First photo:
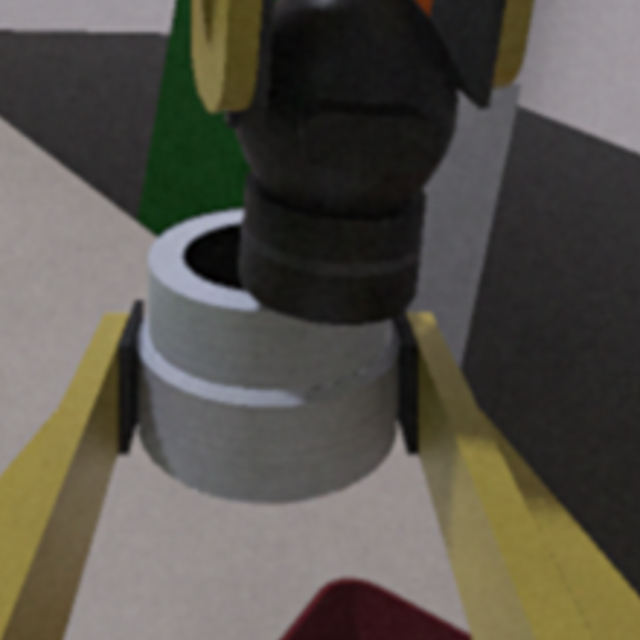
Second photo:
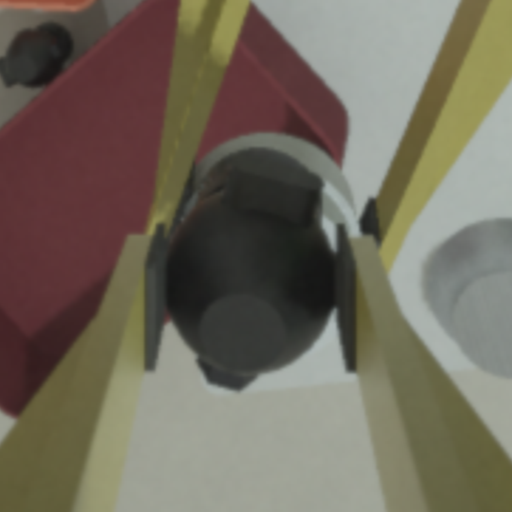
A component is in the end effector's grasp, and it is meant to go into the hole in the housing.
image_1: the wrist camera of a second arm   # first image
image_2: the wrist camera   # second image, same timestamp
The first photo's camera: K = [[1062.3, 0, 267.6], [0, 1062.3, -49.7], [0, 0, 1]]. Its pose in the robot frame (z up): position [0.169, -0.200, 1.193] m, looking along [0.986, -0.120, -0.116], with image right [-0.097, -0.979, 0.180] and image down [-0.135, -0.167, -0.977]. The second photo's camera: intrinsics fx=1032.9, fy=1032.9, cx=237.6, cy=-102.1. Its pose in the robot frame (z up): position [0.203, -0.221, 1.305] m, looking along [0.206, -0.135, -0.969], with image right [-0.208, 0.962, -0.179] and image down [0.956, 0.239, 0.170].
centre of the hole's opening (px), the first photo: x=269, y=254
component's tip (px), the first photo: x=326, y=285
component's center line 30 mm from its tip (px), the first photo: x=349, y=41
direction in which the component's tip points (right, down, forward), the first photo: [-0.08, 0.99, 0.11]
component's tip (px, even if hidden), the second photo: x=260, y=202
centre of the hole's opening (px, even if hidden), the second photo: x=268, y=283
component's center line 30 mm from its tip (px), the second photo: x=246, y=304
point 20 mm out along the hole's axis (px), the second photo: x=270, y=354
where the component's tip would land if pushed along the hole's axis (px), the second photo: x=260, y=193
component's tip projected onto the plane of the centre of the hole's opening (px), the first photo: x=326, y=311
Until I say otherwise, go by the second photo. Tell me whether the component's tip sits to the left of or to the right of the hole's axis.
left
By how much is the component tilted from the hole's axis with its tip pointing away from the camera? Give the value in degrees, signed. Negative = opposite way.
0
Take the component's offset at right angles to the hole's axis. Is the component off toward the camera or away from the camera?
toward the camera
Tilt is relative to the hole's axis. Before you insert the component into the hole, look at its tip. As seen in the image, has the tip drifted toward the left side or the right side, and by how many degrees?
The right side, 4 degrees
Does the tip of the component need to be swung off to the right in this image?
No.
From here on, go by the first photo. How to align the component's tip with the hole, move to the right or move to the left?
left
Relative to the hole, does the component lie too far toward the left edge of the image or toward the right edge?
It lies too far toward the right edge.
